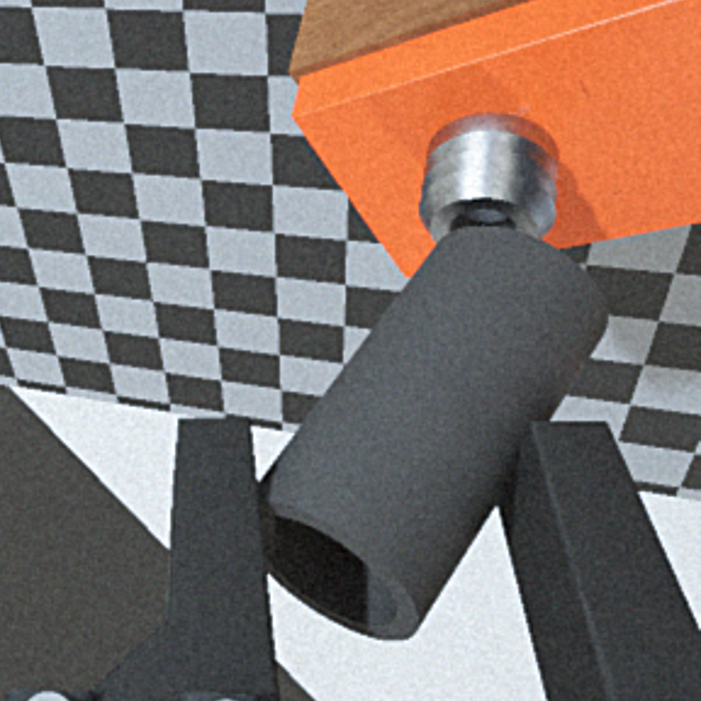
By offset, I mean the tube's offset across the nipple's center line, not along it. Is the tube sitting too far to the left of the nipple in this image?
No
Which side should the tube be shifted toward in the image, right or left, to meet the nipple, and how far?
Left, 4 mm
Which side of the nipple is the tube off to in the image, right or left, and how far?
Right, 4 mm
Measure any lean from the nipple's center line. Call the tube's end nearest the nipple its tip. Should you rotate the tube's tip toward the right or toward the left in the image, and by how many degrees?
Toward the left, 21°
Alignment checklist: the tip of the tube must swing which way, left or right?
left
